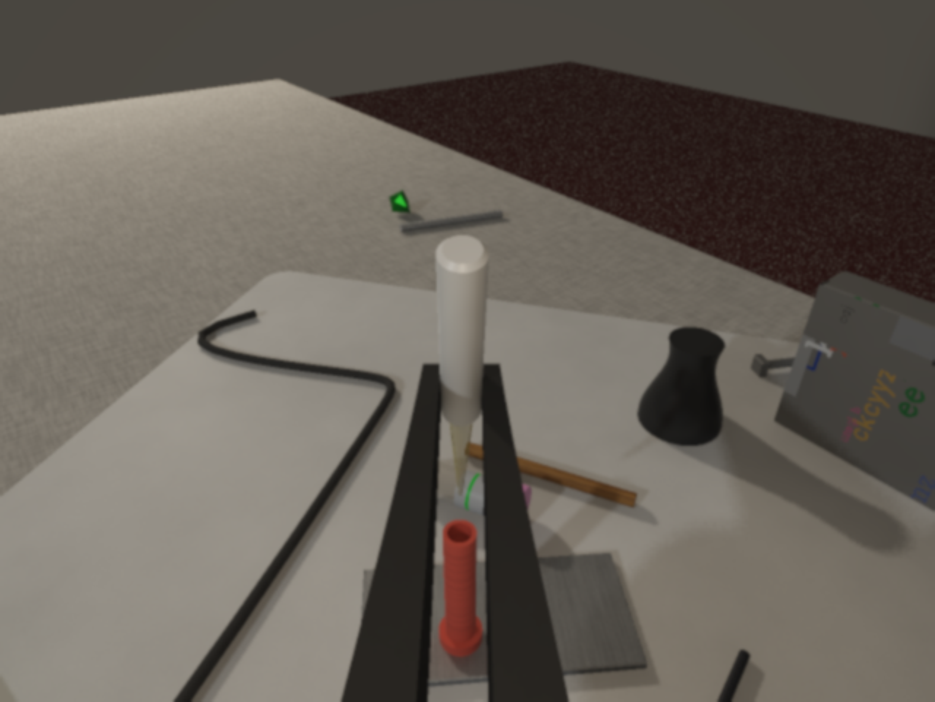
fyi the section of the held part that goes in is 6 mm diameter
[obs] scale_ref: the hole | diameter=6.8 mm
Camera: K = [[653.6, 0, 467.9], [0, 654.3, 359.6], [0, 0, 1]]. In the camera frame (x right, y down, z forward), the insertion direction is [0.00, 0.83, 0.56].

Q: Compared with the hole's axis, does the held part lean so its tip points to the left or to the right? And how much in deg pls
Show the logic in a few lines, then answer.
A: Tip at (460, 493)
50 mm back along its center line: (461, 391)
If it were straight, that would be at (459, 342)
The difference has a component of 1.7 px to the right
At about 4.4 px/mm, that's 1.7 / 4.4 = 0.4 mm
Its upper end leans asin(0.4 / 50) = 0° that way
Answer: 0°

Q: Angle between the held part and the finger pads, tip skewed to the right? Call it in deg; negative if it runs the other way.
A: -1

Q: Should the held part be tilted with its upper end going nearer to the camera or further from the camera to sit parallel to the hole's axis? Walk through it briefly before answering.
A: If it were straight, the held part would be seen about 44° from end-on
It's seen about 26° from end-on
Its upper end leans 44 - 26 = 18° nearer to the camera, so its tip points further from the camera
Answer: Further

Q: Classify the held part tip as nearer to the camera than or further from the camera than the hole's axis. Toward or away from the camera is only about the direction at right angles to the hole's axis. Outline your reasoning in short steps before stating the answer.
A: Tip at (460, 493), hole at (459, 532)
Gap along the axis ≈ 3.3 mm
Pushed straight in, it lands at (460, 501)
Its miss has a component of 30.9 px further from the camera
Scale that way ≈ 2.77 px/mm
Offset = 30.9 / 2.77 = 11.2 mm
Answer: Further
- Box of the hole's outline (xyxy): [447, 523, 472, 542]
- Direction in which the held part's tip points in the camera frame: [-0.01, 0.61, 0.79]
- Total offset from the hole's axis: 11.2 mm
